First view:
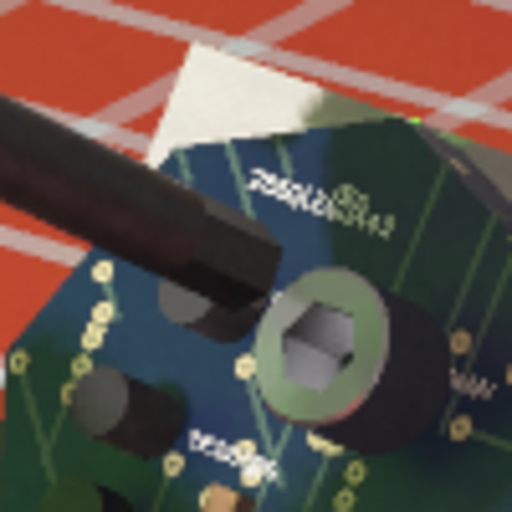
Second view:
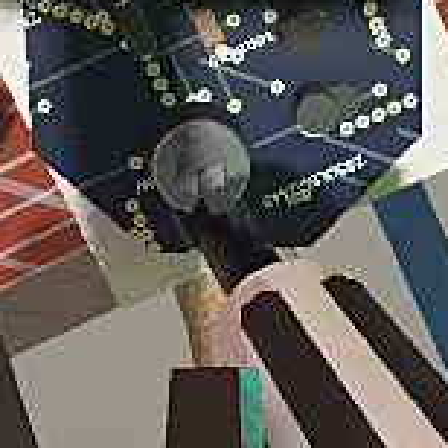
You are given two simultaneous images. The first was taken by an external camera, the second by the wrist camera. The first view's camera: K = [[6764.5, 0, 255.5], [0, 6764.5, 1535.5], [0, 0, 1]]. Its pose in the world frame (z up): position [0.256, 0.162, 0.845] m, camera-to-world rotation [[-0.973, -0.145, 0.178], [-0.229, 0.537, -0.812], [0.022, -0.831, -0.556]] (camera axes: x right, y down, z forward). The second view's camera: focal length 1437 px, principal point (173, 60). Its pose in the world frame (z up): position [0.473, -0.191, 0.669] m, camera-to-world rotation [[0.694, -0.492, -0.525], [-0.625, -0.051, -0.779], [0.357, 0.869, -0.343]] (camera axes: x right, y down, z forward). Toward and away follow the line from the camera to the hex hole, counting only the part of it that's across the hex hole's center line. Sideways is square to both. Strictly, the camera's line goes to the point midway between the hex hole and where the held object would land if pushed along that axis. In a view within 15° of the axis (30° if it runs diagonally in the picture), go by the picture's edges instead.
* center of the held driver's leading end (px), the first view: (252, 269)
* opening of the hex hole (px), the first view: (317, 346)
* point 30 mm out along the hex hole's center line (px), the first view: (115, 247)
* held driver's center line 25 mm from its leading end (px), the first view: (43, 168)
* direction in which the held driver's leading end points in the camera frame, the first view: [0.66, 0.18, 0.73]
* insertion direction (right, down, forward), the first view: [0.54, 0.11, 0.83]
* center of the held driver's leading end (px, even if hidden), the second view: (215, 218)
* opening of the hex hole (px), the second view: (201, 168)
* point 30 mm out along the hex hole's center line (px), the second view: (207, 249)
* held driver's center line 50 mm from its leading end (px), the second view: (312, 367)
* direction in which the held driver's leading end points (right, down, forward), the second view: [-0.16, -0.18, 0.97]
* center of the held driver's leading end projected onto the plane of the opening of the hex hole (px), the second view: (212, 188)
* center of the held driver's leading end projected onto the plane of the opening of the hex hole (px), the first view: (331, 308)
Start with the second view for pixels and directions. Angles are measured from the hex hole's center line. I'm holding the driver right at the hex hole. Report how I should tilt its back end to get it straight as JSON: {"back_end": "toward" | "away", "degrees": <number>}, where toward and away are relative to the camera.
{"back_end": "away", "degrees": 3}
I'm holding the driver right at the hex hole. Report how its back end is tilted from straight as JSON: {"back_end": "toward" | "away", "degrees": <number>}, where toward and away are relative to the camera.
{"back_end": "toward", "degrees": 3}
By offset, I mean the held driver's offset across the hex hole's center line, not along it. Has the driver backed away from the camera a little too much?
Yes
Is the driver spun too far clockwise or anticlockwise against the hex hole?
clockwise
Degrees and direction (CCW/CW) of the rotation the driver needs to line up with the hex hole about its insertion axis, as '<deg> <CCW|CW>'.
23 CCW
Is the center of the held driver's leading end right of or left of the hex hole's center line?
right
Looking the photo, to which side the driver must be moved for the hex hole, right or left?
Left
